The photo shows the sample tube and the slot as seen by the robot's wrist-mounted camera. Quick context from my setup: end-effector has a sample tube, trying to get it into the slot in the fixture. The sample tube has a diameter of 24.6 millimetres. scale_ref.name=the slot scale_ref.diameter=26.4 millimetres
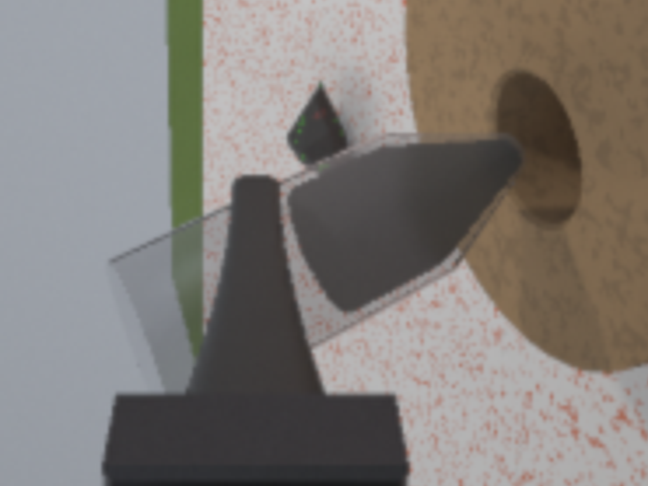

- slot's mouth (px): (531, 147)
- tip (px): (514, 151)
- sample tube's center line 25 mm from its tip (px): (398, 210)
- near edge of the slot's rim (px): (573, 140)
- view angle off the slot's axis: 59°
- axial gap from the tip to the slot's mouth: 3 mm
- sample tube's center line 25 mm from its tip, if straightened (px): (384, 174)
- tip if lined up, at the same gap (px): (518, 150)
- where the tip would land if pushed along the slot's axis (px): (527, 149)

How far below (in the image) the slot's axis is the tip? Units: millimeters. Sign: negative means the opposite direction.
0

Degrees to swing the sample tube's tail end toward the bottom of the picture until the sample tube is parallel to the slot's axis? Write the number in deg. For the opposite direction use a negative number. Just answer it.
-14

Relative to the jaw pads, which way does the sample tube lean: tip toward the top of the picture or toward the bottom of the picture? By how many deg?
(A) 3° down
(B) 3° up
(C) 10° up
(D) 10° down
C

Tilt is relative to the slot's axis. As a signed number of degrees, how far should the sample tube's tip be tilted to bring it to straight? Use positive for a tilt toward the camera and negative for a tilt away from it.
+3°
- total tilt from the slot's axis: 14°
